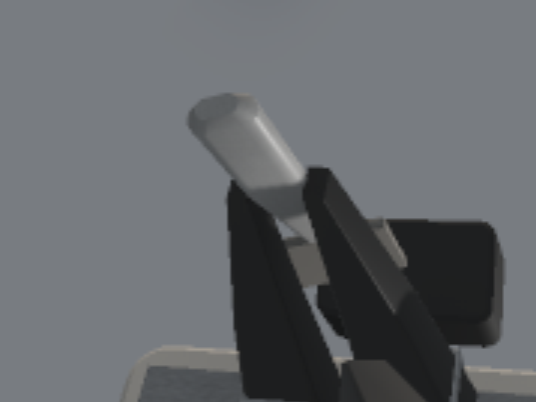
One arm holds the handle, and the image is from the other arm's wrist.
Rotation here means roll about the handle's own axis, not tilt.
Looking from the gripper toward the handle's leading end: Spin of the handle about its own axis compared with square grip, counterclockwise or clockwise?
clockwise
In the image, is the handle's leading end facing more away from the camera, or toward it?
toward
